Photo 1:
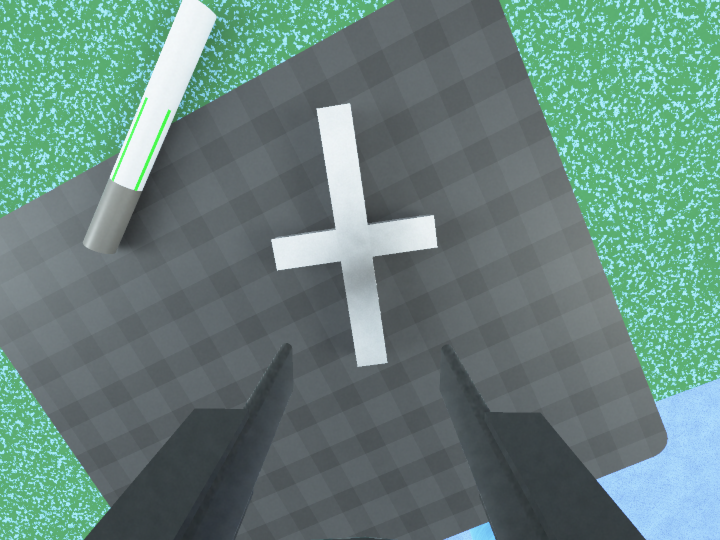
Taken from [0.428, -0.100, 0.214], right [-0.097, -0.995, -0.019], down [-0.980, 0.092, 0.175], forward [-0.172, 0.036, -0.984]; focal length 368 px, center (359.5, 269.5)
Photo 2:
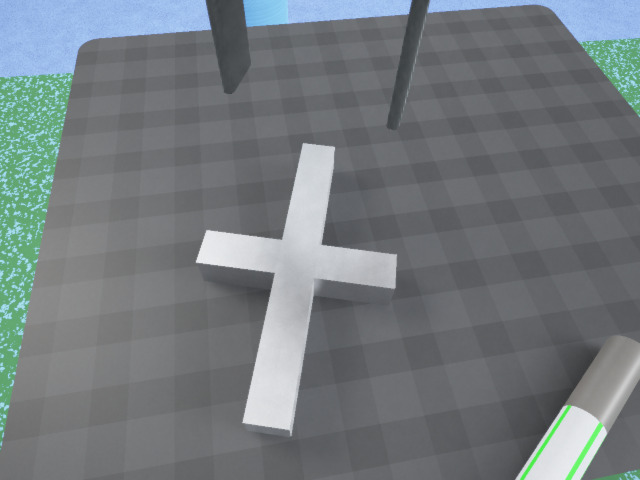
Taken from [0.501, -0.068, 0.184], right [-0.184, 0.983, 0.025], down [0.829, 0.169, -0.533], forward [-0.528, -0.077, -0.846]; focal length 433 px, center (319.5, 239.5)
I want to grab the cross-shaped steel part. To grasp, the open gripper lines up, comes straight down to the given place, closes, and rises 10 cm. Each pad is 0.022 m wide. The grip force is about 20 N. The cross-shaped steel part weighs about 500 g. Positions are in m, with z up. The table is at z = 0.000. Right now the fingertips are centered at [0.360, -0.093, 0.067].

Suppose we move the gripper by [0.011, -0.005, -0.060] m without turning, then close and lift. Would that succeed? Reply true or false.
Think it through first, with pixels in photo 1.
Open fingertips: [319, 303] and [426, 303]
Their height above the table: 0.008 m
Way in: clear.
The fingers overlap it by 0.010 m from their tips.
Width at the pads: 0.020 m
Once gripped, the pads press on it head-on.
Weight: about 500 g
Center of mass: [354, 241], 0.036 m horizontally from the middle of where it's gripped
The pads can hold that.
Answer: true
